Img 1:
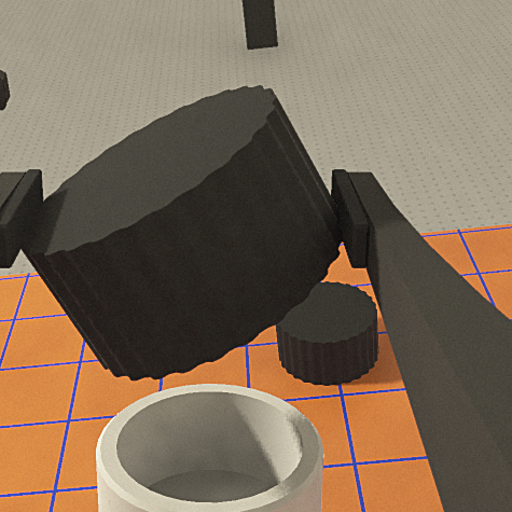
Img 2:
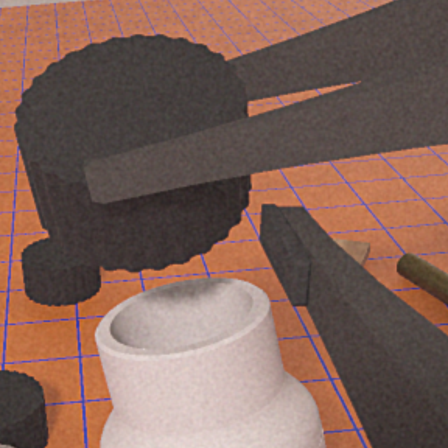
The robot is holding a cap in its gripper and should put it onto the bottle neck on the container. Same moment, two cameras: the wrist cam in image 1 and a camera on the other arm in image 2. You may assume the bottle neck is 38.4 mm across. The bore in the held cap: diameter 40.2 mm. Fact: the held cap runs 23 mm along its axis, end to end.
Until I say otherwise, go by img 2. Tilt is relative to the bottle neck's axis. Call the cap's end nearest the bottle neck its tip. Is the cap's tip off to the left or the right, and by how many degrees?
The left, 3°
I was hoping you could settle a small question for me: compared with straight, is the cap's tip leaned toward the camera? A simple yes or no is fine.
No
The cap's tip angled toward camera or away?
away
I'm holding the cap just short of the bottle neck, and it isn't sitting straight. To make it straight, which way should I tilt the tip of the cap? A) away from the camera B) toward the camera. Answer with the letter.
B
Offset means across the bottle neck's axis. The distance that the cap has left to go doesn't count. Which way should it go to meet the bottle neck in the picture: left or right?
Right
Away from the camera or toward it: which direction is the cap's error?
Away from the camera.
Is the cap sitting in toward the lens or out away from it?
out
